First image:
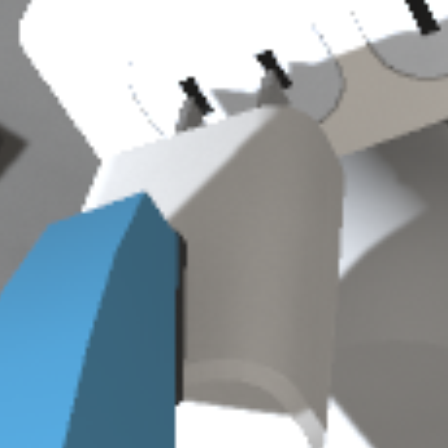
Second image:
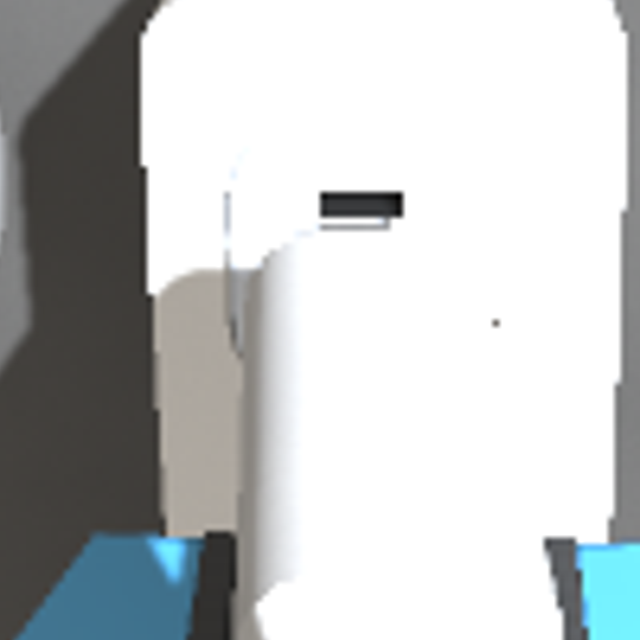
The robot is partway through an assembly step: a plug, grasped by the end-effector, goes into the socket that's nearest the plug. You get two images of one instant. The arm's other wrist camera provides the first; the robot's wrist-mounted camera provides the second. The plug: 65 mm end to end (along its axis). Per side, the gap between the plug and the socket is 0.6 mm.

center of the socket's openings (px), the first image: [234, 84]
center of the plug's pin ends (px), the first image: [236, 101]
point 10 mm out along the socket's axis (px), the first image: [226, 125]
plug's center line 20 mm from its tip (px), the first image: [218, 182]
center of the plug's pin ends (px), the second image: [352, 288]
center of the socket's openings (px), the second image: [361, 267]
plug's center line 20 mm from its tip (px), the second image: [362, 402]
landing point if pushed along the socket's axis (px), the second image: [353, 270]
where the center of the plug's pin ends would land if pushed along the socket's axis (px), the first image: [239, 86]
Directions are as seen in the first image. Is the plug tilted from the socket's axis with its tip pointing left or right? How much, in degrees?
1.2° right
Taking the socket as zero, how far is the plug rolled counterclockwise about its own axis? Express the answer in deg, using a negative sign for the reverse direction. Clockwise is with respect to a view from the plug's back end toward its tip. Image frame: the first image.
-1.3
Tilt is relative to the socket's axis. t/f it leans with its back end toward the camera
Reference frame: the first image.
true
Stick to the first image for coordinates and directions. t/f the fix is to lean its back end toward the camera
false
